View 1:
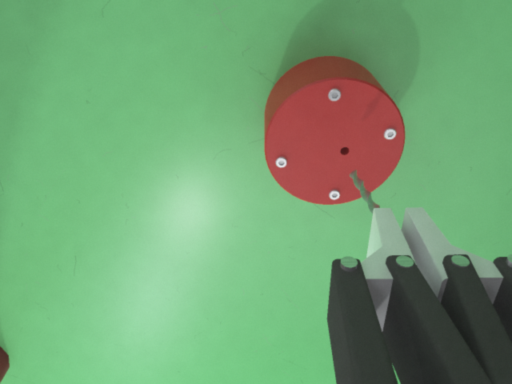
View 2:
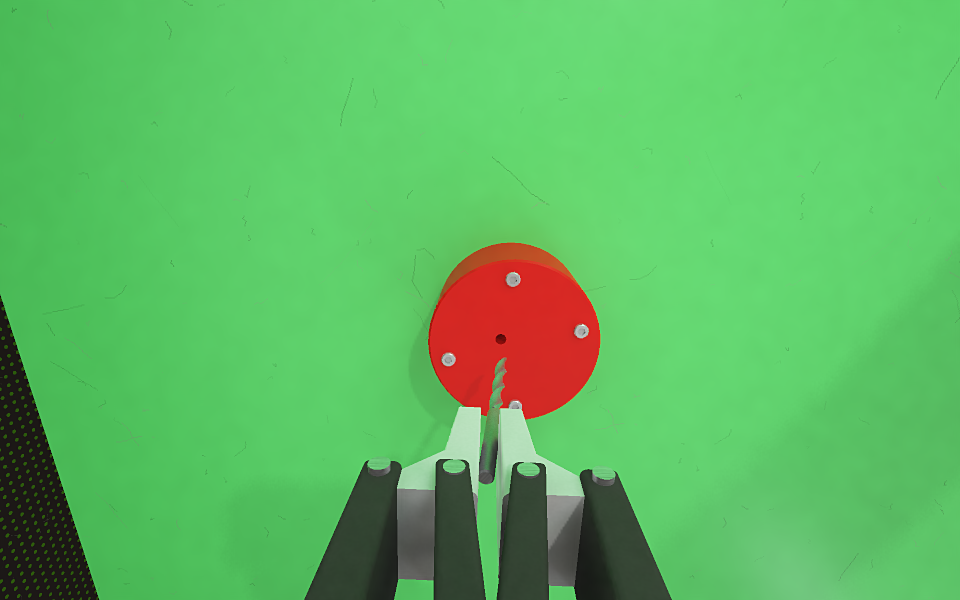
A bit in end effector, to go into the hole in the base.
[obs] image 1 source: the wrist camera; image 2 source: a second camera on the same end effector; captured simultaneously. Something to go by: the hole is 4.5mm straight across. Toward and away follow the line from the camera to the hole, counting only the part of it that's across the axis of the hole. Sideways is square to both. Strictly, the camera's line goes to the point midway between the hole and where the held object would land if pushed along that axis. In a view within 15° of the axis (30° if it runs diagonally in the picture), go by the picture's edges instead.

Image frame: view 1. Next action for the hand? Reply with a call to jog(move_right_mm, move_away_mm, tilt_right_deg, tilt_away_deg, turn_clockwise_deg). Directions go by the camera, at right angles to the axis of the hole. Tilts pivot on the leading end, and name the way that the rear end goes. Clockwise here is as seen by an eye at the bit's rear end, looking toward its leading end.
jog(0.0, -0.1, -5, 0, 0)

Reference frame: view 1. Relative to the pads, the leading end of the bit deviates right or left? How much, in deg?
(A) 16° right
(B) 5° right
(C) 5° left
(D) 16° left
C
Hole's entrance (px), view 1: (344, 151)
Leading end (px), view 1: (353, 173)
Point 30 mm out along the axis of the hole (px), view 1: (356, 180)
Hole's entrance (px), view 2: (500, 339)
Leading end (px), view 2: (502, 361)
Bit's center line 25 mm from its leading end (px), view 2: (497, 395)
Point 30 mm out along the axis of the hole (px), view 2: (502, 369)
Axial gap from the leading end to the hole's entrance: 22.9 mm
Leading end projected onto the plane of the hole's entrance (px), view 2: (500, 339)
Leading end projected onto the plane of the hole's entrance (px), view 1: (344, 151)

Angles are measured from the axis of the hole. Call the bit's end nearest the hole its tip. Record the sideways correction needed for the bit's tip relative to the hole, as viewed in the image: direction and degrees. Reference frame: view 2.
Left, 5°

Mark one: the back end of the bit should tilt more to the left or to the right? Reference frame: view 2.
right
